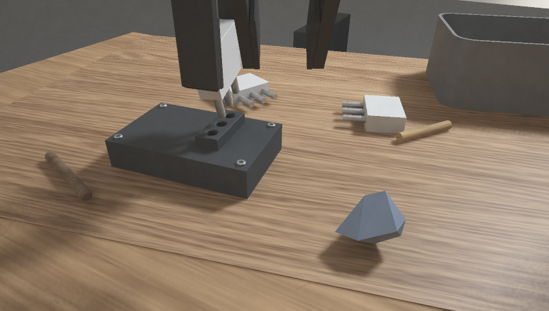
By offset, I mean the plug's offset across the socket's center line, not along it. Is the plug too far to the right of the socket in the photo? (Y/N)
Y

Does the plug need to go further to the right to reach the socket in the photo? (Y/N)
N

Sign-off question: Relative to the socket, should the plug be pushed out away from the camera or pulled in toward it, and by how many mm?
In toward the camera, 3.1 mm

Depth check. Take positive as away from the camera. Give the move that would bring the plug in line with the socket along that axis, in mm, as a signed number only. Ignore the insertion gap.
-3.1

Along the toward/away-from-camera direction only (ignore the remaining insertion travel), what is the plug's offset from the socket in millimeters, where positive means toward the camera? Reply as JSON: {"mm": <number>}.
{"mm": -3.1}

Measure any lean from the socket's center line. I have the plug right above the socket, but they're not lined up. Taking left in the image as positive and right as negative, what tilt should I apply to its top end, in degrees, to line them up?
-9°

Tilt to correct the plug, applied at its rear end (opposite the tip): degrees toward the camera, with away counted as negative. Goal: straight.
-12°
